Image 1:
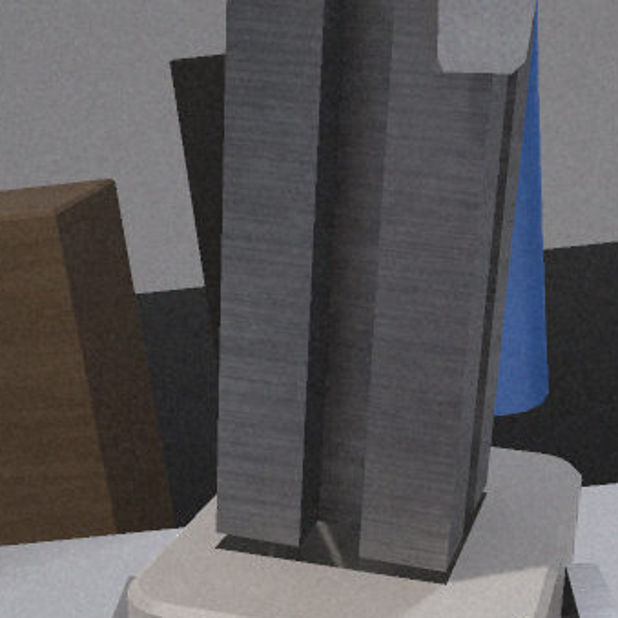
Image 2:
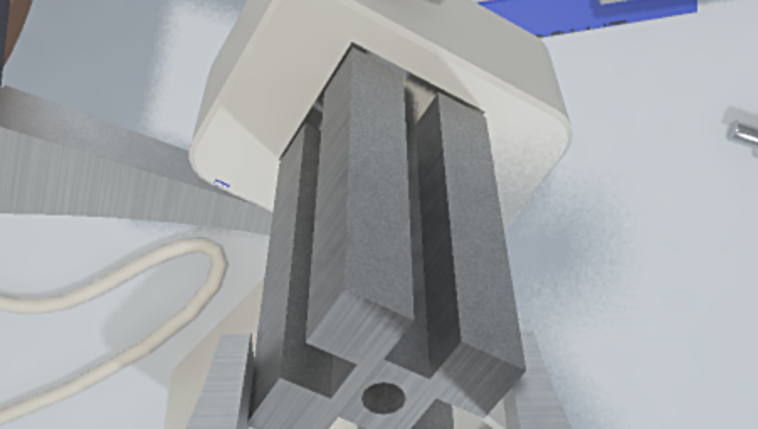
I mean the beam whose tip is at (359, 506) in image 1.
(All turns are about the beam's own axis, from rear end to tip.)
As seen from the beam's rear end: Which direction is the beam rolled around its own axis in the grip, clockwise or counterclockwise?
Clockwise
